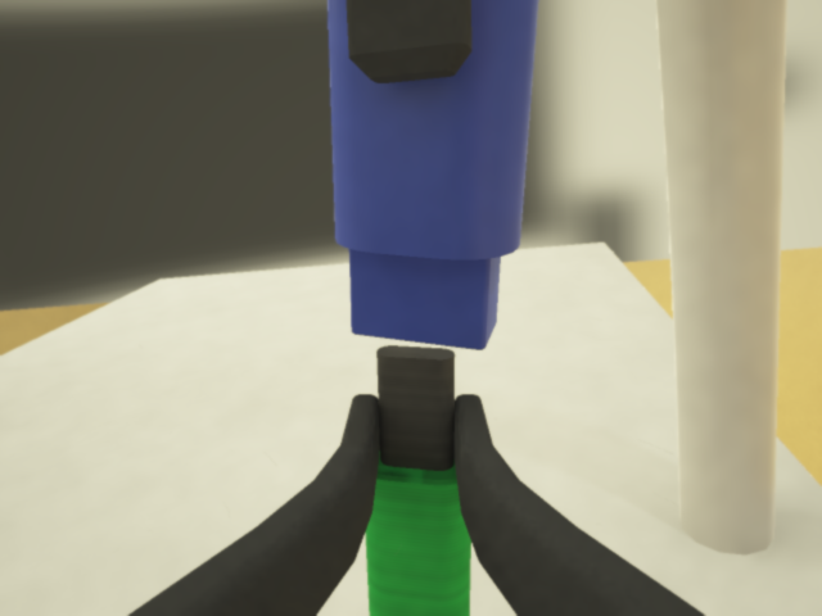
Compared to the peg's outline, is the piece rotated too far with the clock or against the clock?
with
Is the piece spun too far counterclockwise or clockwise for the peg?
Clockwise
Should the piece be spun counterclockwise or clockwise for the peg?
Counterclockwise
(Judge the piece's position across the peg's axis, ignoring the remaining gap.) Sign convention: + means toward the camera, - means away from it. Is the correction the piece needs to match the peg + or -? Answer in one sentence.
The correction is -.
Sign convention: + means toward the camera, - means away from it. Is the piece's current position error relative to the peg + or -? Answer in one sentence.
The error is +.
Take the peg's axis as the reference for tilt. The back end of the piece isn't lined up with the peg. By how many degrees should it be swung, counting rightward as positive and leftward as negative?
-2°
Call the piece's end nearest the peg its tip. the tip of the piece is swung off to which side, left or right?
left
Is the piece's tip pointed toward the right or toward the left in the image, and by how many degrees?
Toward the left, 2°
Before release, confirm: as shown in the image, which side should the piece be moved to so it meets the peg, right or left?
Left
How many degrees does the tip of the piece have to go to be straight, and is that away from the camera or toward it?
2°, toward the camera
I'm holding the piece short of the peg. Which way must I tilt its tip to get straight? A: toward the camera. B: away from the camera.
A
